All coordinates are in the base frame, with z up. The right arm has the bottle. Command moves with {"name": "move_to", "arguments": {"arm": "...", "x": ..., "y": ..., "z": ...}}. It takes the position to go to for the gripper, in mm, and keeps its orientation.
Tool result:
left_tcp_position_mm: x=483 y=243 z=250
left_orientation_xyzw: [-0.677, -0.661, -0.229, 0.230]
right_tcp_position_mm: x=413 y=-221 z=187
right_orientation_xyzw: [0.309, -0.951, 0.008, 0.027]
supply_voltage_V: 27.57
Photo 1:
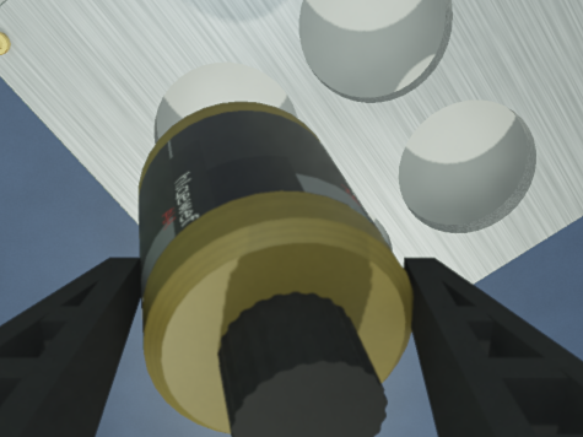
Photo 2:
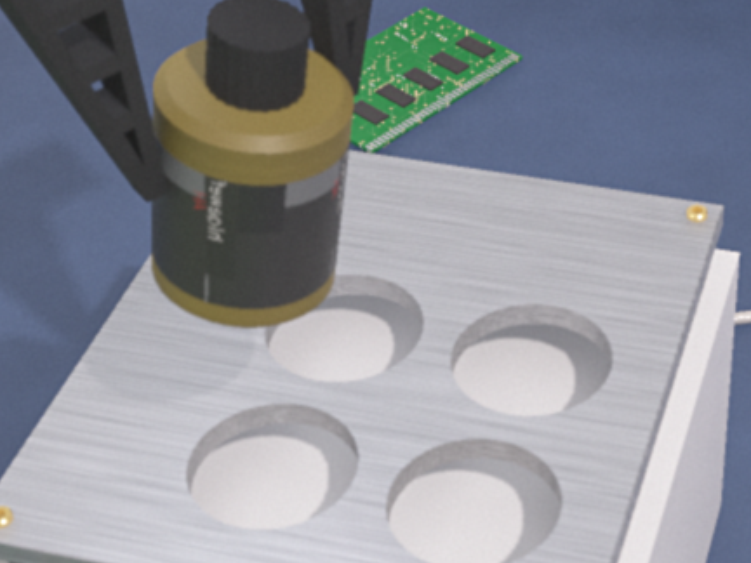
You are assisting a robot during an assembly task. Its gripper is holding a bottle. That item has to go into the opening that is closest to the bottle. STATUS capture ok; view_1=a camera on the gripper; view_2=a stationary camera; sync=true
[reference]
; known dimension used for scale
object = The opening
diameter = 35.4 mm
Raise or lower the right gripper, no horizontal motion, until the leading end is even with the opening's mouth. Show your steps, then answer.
Now at x=413 y=-221 z=187
Move by x=0 y=0 z=-47
x: 413 + 0 = 413
y: -221 + 0 = -221
z: 187 - 47 = 140
Answer: {"name": "move_to", "arguments": {"arm": "right", "x": 413, "y": -221, "z": 140}}
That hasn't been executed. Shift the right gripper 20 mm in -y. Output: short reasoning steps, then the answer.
Now at x=413 y=-221 z=187
Move by x=0 y=-20 z=0
x: 413 + 0 = 413
y: -221 - 20 = -241
z: 187 + 0 = 187
Answer: {"name": "move_to", "arguments": {"arm": "right", "x": 413, "y": -241, "z": 187}}
